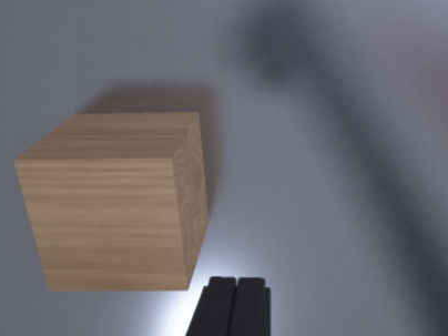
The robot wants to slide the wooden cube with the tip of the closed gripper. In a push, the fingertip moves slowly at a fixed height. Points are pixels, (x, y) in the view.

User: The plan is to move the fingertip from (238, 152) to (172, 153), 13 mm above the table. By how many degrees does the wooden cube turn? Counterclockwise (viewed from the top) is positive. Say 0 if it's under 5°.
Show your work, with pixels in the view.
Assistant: In the view, it goes mostly left.
The center of mass is at (127, 196). Projected to the push's height, it's at (136, 183).
The push's line passes above the center of mass.
Pushing left, above the center of mass, turns it counterclockwise.
Answer: 9
